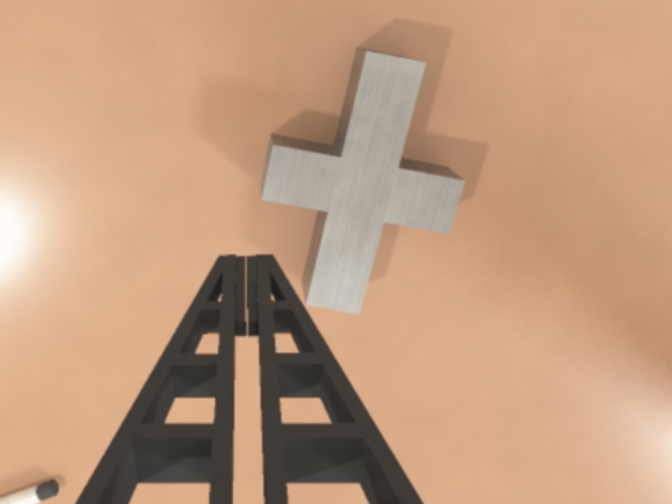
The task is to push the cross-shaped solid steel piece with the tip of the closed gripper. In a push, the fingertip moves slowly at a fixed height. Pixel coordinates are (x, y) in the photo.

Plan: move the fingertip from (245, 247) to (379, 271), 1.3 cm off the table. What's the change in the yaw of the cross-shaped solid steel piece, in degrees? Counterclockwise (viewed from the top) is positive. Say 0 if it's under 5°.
35
